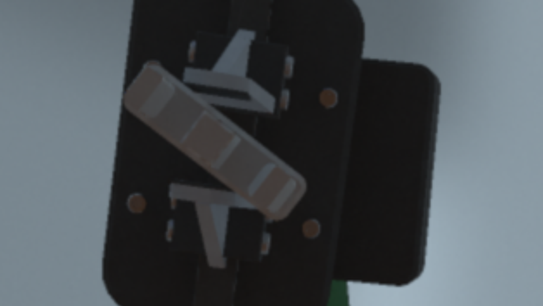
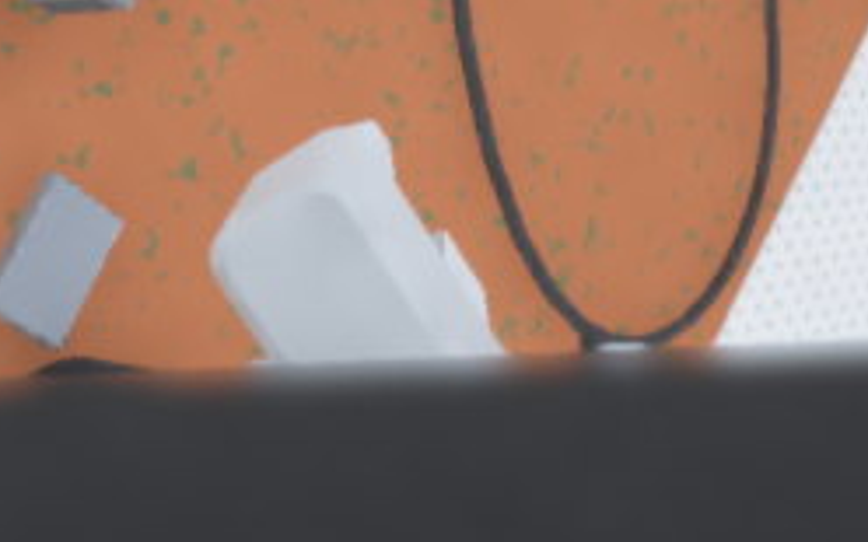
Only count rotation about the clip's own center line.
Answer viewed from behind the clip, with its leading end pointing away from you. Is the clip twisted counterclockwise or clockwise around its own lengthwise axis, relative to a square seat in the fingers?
Counterclockwise
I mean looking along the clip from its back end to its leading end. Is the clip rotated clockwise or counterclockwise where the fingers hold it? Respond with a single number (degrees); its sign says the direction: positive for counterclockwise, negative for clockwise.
30
